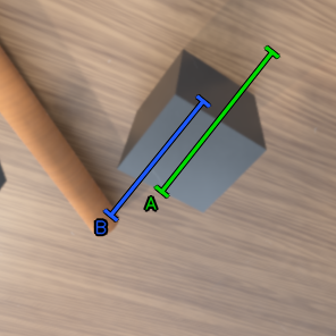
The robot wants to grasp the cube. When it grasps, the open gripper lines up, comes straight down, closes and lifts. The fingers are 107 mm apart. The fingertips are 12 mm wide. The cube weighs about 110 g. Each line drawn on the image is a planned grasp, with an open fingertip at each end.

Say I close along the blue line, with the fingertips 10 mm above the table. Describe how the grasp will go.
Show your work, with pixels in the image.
Open fingertips: (110, 215) and (203, 101)
Way in: a finger hits the cube at (191, 138).
Answer: A finger hits the cube on the way in.
